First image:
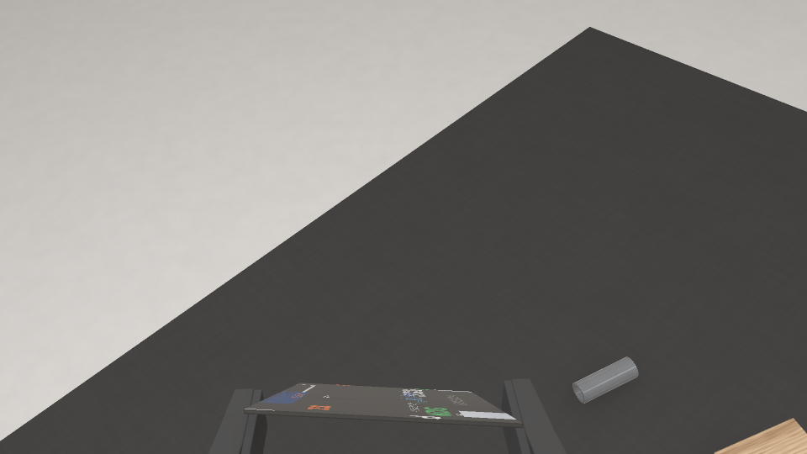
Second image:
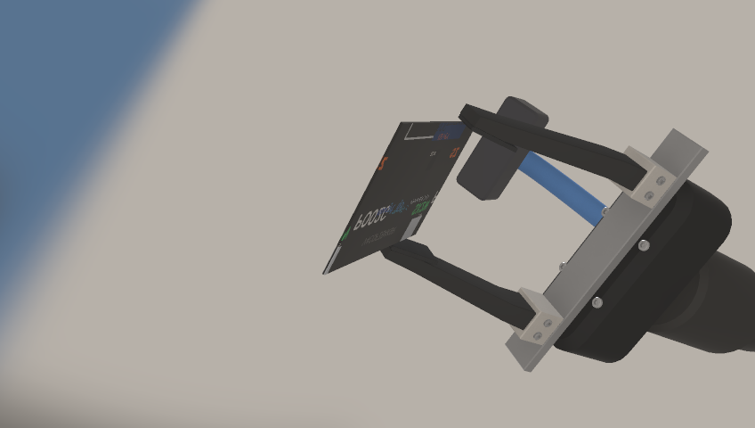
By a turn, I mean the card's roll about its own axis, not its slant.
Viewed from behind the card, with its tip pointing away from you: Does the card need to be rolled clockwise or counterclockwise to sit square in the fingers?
counterclockwise
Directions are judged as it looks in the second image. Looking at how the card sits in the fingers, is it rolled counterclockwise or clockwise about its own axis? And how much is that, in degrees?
4.9 degrees counterclockwise
